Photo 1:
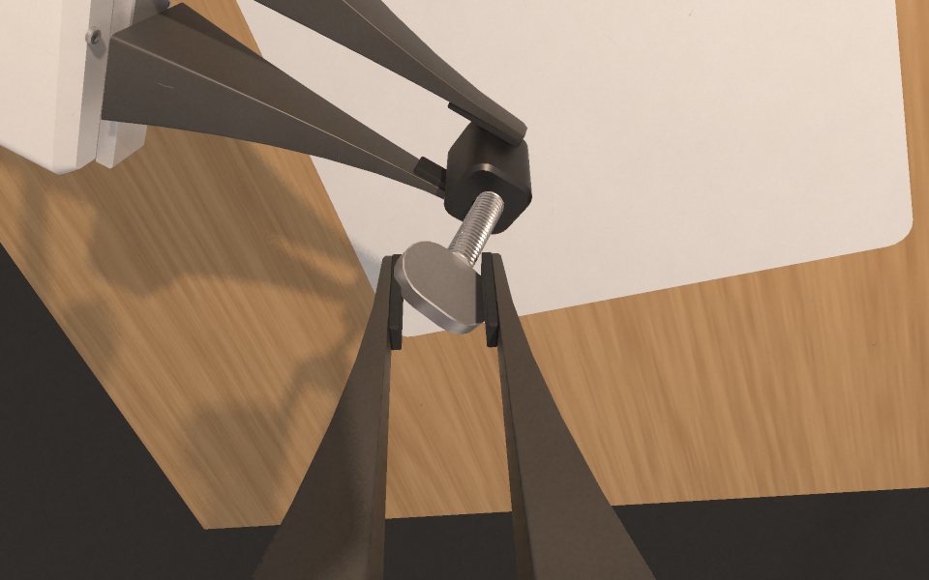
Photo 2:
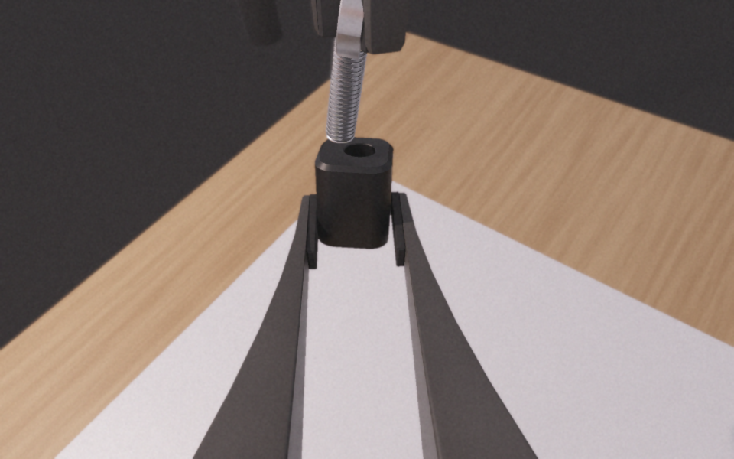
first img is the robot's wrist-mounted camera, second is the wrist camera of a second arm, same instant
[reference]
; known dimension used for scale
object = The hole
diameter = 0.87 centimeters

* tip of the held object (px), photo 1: (490, 202)
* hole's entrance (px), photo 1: (487, 207)
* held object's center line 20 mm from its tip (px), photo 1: (466, 246)
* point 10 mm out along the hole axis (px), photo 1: (487, 230)
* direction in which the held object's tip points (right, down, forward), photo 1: [0.33, -0.64, 0.69]
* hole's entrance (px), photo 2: (359, 149)
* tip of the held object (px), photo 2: (340, 134)
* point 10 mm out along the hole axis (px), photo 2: (360, 115)
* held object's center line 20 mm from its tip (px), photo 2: (348, 69)
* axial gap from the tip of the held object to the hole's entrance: 0.53 cm
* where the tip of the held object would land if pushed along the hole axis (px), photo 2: (340, 152)
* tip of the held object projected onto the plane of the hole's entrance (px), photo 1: (490, 191)
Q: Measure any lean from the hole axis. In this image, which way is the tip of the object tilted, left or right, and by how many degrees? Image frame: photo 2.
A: Left, 7 degrees
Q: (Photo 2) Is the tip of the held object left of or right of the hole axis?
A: left
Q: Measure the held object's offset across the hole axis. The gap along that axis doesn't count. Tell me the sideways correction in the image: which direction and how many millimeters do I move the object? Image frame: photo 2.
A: Right, 5.4 mm
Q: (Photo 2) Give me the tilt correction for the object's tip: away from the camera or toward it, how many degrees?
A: Toward the camera, 17°
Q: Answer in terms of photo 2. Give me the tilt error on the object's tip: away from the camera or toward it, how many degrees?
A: Away from the camera, 17°
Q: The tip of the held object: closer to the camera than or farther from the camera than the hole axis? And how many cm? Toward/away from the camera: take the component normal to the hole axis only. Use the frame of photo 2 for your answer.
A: 0.19 cm closer
